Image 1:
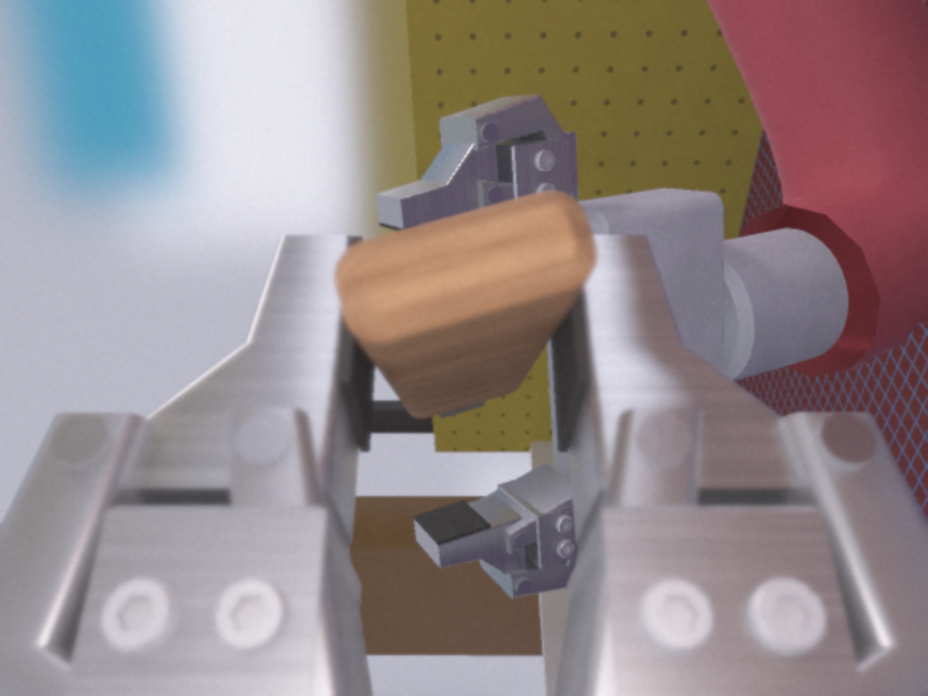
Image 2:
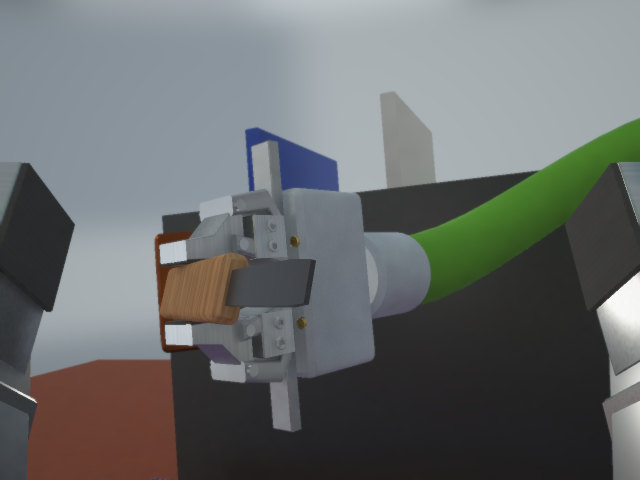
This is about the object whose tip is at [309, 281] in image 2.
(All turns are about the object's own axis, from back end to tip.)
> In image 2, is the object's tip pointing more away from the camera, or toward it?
Toward
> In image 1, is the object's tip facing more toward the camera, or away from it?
Away
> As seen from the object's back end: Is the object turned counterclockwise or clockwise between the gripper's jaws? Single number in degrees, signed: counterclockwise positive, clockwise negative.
16
